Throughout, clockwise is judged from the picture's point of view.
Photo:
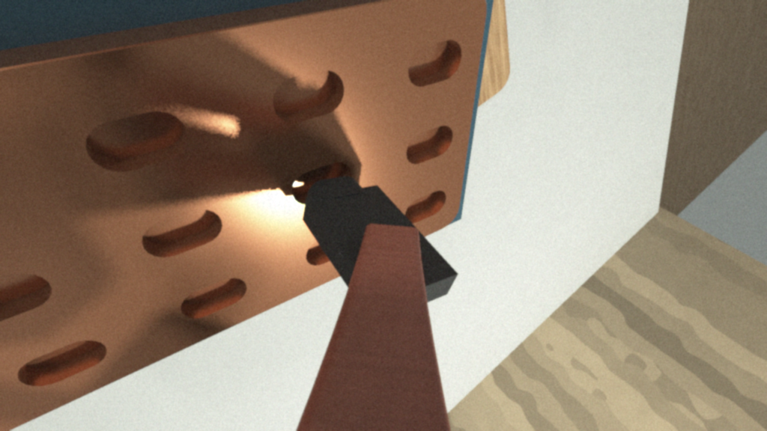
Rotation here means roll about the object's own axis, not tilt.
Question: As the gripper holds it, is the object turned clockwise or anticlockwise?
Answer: Clockwise
